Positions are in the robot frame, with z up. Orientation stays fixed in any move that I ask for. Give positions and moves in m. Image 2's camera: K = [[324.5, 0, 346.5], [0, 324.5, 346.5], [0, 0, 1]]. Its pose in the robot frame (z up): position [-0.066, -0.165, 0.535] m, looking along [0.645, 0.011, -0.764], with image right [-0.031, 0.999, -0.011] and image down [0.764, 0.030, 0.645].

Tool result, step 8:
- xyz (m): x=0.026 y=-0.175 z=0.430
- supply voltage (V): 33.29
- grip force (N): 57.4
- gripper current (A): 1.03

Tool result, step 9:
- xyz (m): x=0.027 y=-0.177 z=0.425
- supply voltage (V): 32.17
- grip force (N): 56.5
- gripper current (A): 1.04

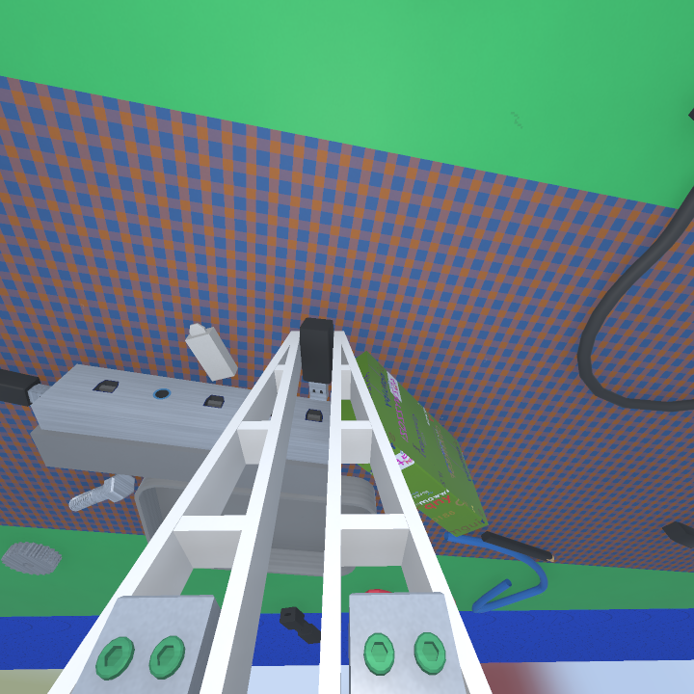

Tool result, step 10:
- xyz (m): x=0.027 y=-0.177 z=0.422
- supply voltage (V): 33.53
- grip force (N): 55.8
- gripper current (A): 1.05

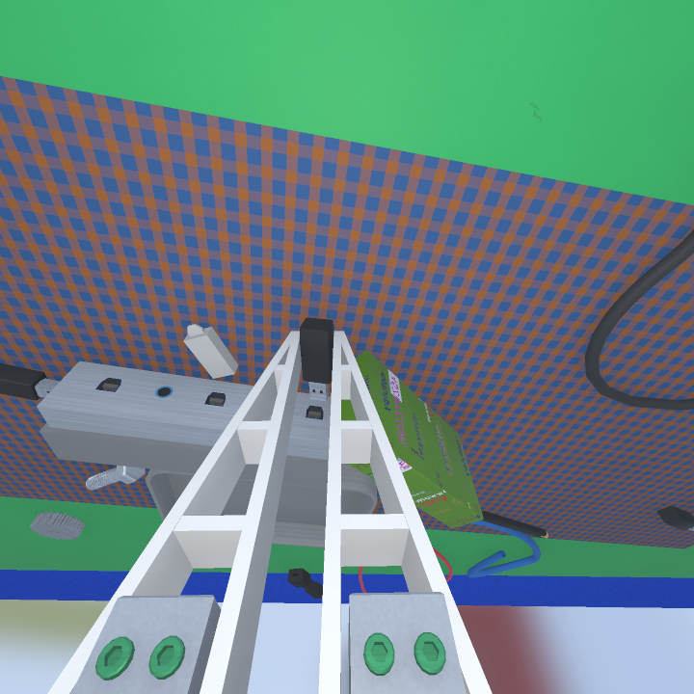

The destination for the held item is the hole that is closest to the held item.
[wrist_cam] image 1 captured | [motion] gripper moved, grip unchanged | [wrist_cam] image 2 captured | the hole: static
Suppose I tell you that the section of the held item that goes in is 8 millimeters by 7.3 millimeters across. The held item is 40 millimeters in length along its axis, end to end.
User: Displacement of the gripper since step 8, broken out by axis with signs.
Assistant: x=0.001 y=-0.002 z=-0.008
